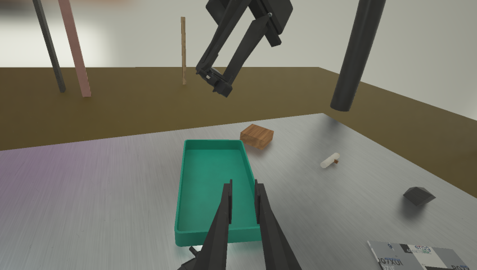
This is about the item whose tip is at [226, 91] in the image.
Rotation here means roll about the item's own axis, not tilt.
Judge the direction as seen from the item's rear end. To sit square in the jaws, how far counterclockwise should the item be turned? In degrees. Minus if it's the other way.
15

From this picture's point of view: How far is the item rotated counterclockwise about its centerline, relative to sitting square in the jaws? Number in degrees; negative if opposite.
15
